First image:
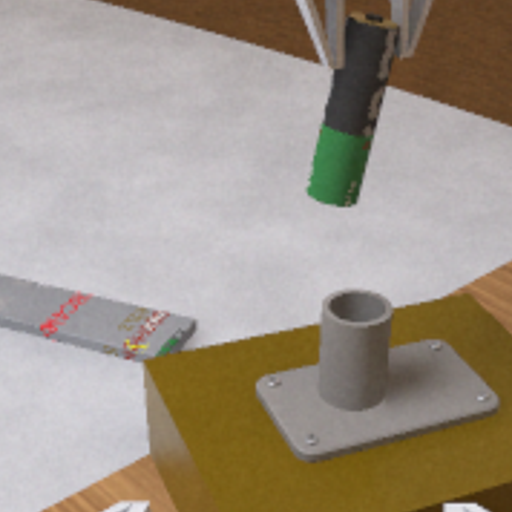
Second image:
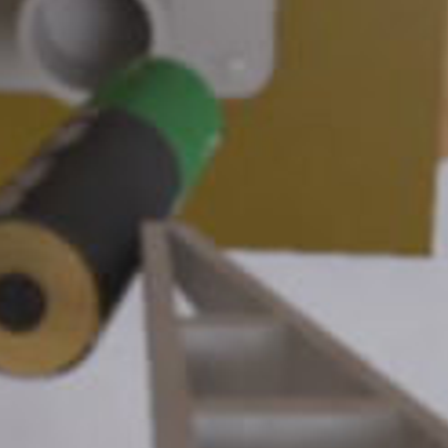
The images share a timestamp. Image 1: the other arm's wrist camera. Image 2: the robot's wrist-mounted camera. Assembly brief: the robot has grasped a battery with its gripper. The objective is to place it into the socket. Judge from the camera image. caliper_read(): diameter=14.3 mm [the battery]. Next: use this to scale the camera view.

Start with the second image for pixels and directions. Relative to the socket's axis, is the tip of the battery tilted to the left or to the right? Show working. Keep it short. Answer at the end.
Tip at (157,116)
50 mm back along its center line: (18,299)
If it were straight, that would be at (139,310)
The difference has a component of 122.0 px to the left
At about 12.71 px/mm, that's 122.0 / 12.71 = 9.6 mm
Its rear end leans asin(9.6 / 50) = 11° that way, so its tip points to the right
So: right
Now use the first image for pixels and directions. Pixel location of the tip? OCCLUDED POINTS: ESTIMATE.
(331,197)
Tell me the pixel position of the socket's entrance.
(357,307)
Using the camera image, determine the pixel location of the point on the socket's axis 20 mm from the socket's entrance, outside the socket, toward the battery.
(361,246)
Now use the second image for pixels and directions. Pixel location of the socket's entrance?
(92,34)
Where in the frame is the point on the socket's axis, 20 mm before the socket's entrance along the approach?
(80,74)
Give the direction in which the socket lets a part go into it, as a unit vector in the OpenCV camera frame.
[0.07, -0.21, 0.98]
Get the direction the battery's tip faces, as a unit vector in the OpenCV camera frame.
[0.26, -0.20, 0.95]
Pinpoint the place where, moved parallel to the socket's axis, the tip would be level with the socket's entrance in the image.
(165,35)
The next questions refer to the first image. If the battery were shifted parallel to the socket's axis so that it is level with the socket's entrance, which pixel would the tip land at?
(326,313)
